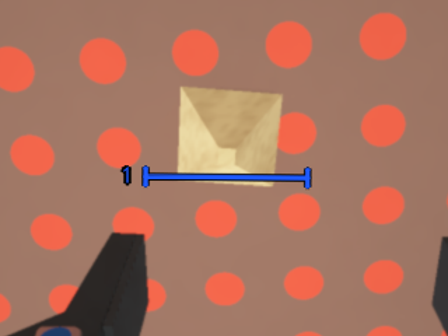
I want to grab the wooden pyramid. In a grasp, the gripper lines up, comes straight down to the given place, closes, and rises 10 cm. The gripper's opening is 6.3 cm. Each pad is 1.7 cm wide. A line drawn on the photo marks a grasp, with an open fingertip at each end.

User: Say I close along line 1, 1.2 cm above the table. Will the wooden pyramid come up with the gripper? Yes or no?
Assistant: No
